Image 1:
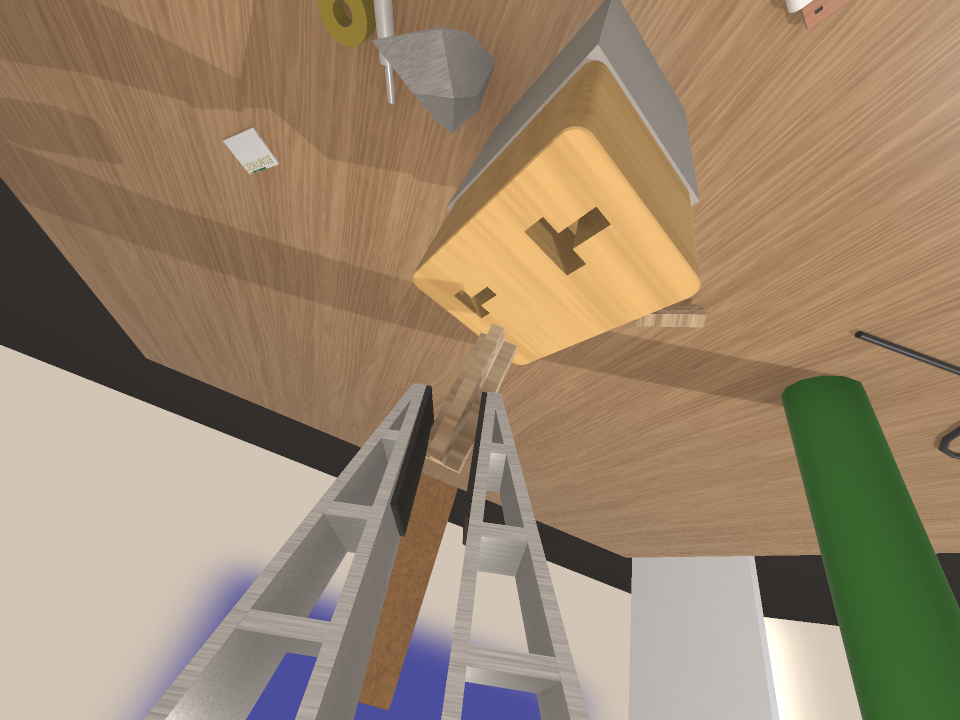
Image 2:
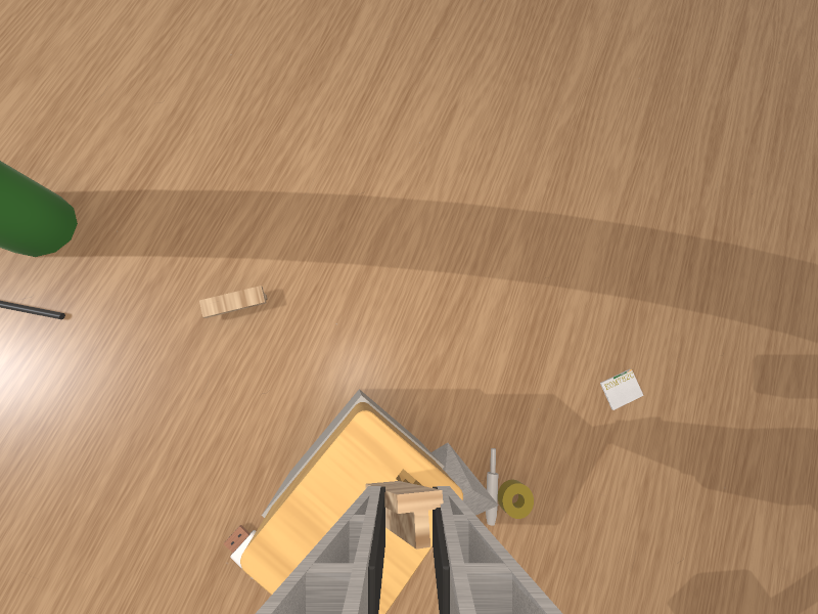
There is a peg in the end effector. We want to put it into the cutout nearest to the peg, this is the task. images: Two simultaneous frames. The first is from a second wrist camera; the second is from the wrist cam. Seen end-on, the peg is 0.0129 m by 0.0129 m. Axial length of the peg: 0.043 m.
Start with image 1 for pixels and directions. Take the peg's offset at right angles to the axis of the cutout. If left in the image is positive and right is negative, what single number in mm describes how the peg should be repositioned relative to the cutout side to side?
+10.2 mm

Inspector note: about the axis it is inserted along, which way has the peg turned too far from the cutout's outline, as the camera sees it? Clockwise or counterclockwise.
counterclockwise

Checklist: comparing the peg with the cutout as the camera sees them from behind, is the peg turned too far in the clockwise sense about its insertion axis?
No

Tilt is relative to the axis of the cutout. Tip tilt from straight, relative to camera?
13° toward the camera.

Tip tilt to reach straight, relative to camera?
13° away from the camera.

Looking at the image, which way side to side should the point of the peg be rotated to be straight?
Left

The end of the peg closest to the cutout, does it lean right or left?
It leans right.

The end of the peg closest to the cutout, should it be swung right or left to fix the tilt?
It should be swung left.
